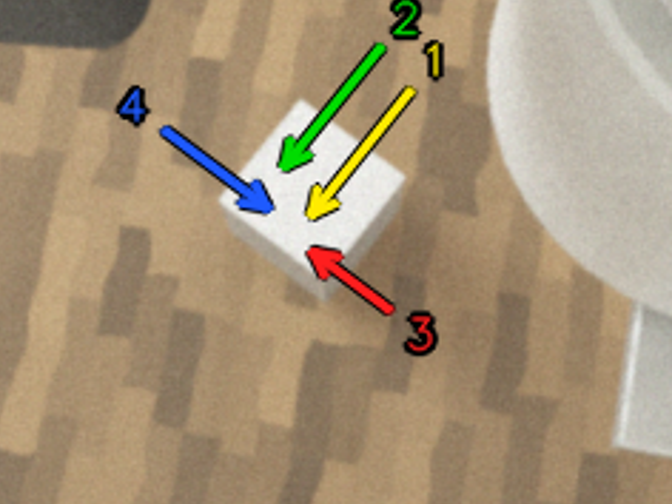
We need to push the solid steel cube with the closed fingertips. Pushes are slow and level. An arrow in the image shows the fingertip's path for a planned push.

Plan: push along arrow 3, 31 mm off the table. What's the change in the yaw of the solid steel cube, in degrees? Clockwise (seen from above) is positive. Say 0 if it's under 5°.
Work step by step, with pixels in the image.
The push goes from (389, 309) to (313, 252).
In the image, it goes mostly left.
The center of mass is at (313, 205). Projected to the push's height, it's at (313, 198).
The push's line passes below the center of mass.
Pushing left, below the center of mass, turns it clockwise.
Answer: 16
